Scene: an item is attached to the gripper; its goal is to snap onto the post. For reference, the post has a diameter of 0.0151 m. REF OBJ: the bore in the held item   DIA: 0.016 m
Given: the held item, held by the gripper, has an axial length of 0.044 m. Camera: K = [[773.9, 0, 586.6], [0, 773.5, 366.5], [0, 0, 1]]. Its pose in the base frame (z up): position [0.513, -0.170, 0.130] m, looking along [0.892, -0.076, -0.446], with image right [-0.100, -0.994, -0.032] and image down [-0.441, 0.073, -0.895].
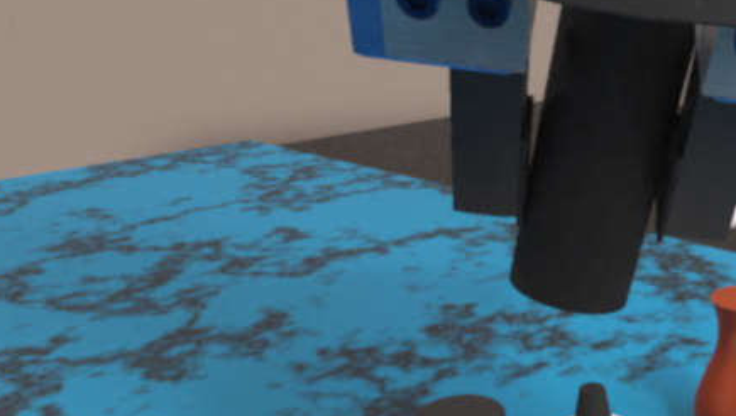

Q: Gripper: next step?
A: Tilt the item's back end 15 degrees left, pivoting on its leading end. Shift the item 3 mm right and 4 mm toward the camera. Then slide it straight on.
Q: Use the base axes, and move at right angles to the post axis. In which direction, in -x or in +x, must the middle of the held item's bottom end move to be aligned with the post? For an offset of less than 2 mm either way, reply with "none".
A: -x
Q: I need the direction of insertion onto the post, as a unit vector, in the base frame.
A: [0.00, 0.00, -1.00]
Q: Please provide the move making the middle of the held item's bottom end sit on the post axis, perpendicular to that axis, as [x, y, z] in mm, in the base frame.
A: [-4.0, -3.1, 0.0]
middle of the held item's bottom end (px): [568, 290]
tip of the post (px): [592, 388]
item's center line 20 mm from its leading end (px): [595, 171]
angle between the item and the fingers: 26 degrees
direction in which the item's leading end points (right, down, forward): [-0.22, 0.88, 0.42]
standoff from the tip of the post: 17 mm
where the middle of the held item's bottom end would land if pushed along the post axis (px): [572, 379]
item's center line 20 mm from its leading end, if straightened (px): [562, 168]
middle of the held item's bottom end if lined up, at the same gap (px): [589, 297]
